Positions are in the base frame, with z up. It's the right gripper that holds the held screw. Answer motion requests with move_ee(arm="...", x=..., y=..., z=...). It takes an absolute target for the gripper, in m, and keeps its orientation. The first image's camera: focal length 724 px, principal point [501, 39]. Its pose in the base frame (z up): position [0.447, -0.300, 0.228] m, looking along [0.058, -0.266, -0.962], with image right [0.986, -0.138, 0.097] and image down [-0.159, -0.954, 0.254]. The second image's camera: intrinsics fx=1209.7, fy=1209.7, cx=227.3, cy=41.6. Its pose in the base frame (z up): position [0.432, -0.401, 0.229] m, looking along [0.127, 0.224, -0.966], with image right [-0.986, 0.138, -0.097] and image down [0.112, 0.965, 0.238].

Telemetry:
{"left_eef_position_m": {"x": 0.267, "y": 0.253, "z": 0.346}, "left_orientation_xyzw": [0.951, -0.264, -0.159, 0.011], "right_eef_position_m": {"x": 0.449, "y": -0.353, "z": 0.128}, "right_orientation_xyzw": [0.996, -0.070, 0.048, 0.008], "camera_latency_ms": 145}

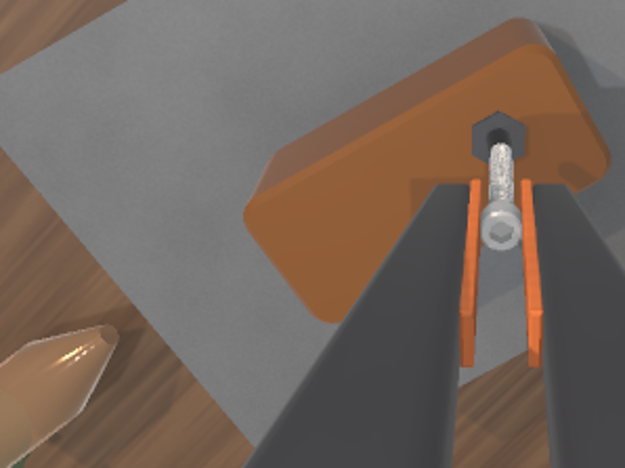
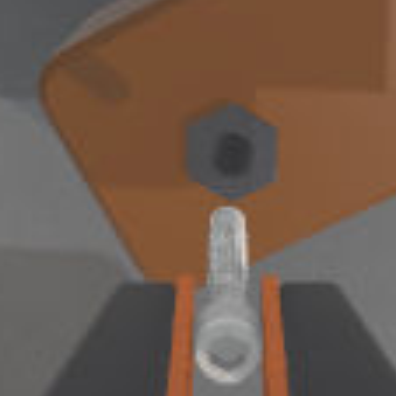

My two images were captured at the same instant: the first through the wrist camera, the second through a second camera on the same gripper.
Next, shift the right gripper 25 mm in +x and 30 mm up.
move_ee(arm="right", x=0.474, y=-0.353, z=0.158)

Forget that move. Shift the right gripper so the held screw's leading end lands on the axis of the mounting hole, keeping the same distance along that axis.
move_ee(arm="right", x=0.449, y=-0.356, z=0.128)
